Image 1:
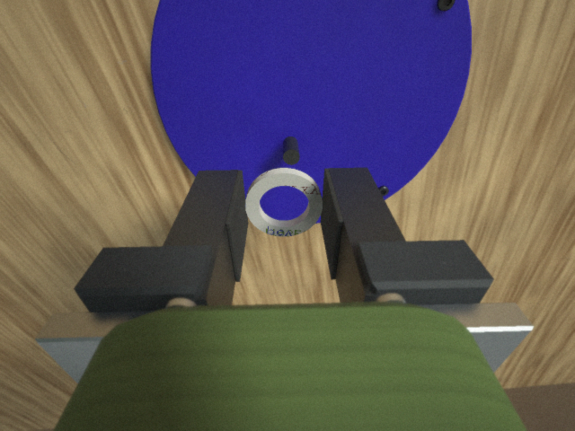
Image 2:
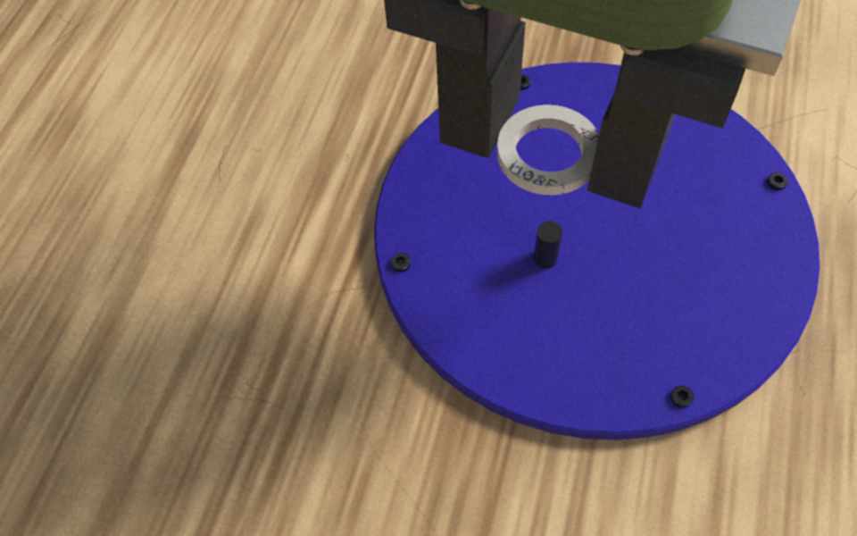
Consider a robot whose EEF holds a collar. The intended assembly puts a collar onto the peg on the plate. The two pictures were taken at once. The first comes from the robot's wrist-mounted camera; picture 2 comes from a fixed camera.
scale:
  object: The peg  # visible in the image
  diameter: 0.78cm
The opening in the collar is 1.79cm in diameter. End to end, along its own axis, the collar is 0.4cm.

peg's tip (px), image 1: (291, 157)
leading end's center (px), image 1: (284, 201)
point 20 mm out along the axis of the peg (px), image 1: (293, 178)
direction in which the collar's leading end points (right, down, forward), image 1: [-0.02, -0.60, 0.80]
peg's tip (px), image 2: (549, 231)
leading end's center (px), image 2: (548, 153)
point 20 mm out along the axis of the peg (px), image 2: (556, 193)
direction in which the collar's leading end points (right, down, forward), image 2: [0.04, 0.50, 0.86]
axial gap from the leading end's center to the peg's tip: 36.2 mm
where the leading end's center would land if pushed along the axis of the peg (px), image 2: (537, 227)
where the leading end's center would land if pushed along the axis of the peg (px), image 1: (283, 157)

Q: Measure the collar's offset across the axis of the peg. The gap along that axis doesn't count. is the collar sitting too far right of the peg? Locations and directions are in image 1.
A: no

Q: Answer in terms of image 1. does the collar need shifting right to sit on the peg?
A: yes

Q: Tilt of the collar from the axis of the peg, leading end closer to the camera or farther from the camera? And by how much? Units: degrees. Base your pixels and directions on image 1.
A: 0 deg

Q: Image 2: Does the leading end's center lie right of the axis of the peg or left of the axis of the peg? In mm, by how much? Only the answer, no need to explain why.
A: left, 3.8 mm

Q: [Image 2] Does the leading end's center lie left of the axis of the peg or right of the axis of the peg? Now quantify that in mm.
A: left, 3.8 mm
